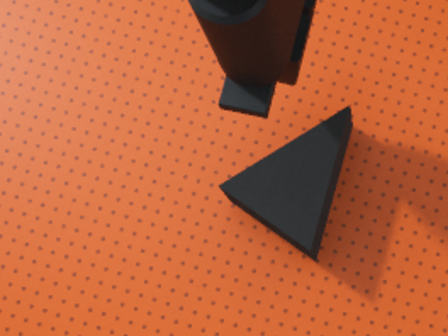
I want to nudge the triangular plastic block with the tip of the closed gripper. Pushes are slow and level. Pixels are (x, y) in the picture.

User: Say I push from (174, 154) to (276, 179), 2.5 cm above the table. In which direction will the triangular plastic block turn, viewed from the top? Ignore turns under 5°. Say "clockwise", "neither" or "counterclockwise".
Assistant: counterclockwise
